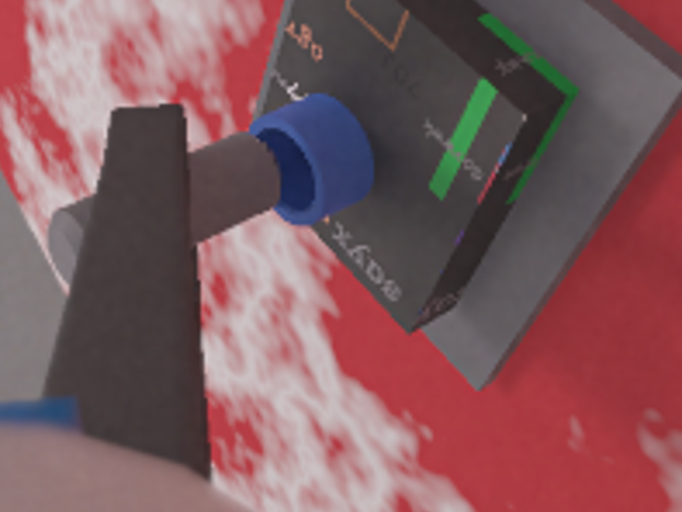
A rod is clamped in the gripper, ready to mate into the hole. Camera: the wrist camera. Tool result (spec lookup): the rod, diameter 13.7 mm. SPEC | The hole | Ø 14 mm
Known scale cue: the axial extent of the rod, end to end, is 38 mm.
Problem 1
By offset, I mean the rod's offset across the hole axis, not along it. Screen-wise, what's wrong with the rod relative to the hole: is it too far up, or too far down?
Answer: It's too far up on the screen.
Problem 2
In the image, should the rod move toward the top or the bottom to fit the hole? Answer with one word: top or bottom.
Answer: bottom
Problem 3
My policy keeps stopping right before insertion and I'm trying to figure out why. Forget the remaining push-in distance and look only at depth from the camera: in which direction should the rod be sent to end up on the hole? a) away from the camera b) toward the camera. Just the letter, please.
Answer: b
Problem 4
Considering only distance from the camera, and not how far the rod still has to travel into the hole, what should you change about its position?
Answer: Move it closer to the camera
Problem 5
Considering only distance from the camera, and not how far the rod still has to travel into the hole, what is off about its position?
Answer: It is too far from the camera
